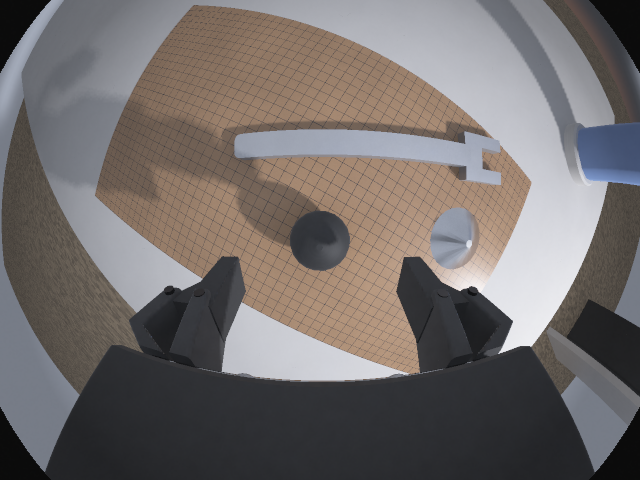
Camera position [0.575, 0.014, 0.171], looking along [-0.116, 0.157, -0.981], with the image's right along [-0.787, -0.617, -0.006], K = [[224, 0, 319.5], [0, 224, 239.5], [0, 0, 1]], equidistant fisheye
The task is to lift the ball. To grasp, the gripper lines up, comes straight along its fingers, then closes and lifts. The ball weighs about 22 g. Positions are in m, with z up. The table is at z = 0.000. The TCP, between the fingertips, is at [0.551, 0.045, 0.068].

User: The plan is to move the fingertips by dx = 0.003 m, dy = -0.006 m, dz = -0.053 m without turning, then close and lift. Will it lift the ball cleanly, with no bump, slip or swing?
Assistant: Yes.
